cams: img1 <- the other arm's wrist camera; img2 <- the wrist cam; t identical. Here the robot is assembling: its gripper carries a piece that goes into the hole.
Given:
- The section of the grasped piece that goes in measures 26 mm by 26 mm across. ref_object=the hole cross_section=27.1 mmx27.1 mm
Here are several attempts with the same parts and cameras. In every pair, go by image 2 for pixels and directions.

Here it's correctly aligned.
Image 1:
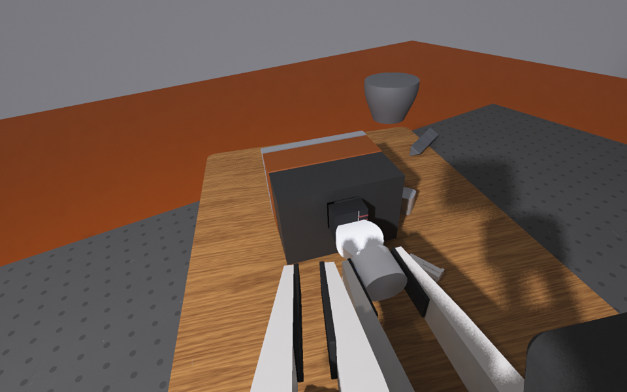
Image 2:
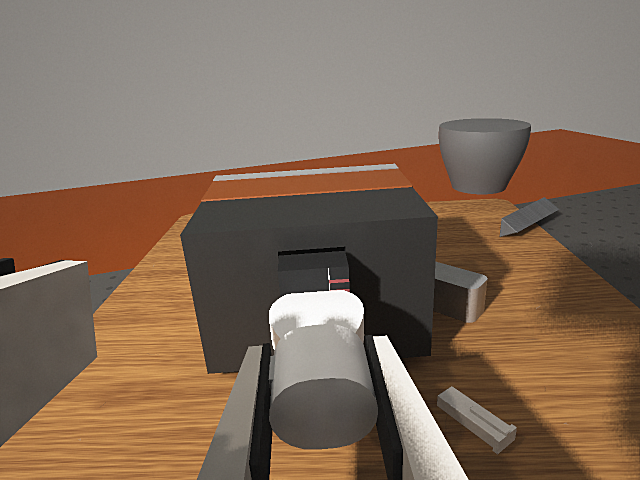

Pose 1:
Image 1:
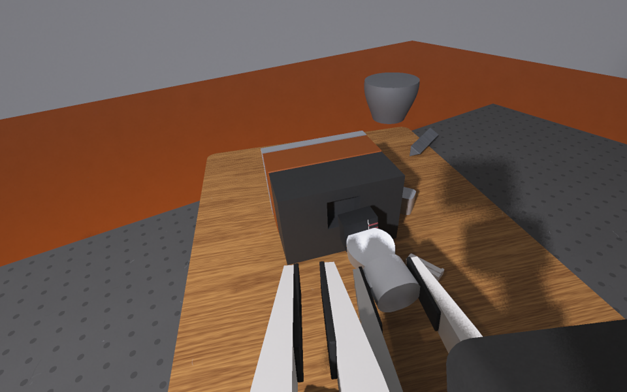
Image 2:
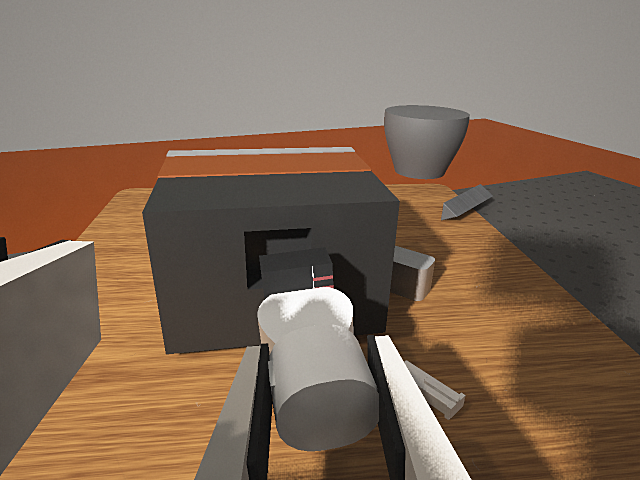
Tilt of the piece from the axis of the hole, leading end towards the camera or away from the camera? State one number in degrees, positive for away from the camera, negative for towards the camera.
1

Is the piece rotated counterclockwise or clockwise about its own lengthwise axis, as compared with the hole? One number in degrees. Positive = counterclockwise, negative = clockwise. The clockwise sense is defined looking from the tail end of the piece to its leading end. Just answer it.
4
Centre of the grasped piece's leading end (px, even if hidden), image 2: (294, 278)
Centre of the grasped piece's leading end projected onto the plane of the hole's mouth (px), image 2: (292, 268)

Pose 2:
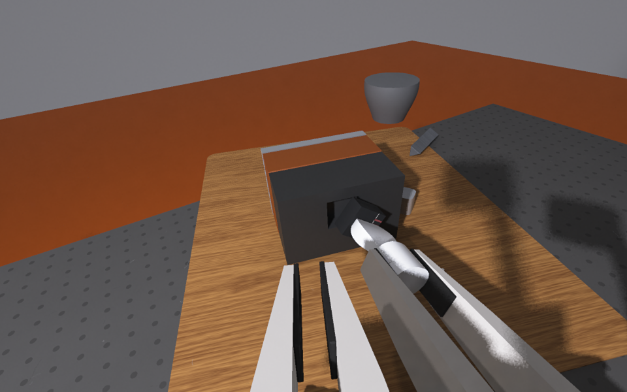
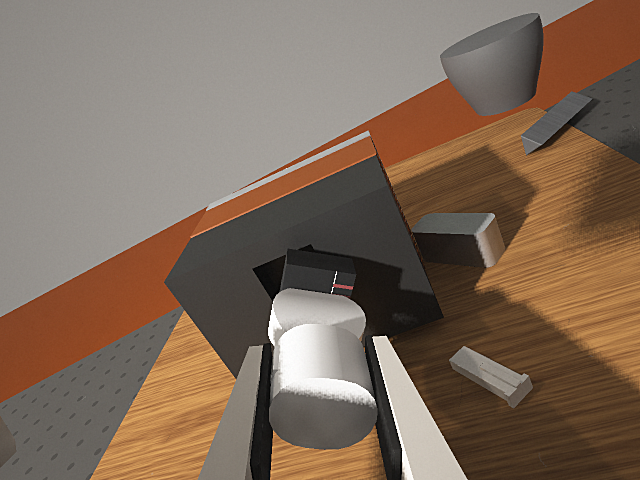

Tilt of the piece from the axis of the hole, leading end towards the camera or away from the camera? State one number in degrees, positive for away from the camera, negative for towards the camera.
4

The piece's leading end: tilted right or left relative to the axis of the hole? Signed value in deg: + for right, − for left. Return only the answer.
-3
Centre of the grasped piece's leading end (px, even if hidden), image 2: (313, 280)
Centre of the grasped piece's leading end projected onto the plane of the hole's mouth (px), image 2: (314, 275)
